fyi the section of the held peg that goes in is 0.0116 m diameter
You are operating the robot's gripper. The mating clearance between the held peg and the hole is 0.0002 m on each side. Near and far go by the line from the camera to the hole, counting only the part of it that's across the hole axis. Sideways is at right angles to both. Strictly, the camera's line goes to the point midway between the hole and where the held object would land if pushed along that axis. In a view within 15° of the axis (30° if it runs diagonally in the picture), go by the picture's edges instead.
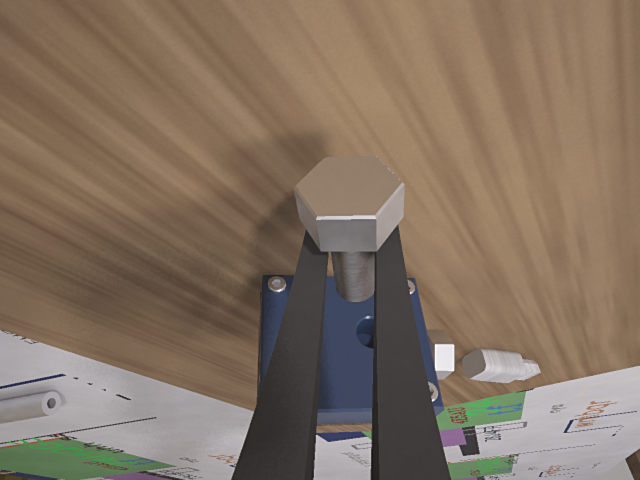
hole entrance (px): (372, 332)
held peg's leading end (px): (355, 285)
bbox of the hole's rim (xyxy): [356, 317, 388, 347]
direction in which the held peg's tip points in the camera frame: [0.11, 0.69, 0.72]
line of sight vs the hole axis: 29.0 degrees
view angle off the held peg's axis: 37.4 degrees
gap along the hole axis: 41 mm
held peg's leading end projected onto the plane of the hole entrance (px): (332, 344)
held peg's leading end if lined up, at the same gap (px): (405, 271)
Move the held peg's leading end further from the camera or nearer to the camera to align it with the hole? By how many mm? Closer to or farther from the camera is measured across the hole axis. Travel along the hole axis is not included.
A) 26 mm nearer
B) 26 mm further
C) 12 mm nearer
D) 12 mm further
D
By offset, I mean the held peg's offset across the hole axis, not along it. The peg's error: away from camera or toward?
Toward the camera.
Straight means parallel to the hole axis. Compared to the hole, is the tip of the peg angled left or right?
Right.
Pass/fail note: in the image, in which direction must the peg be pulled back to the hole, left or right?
Right
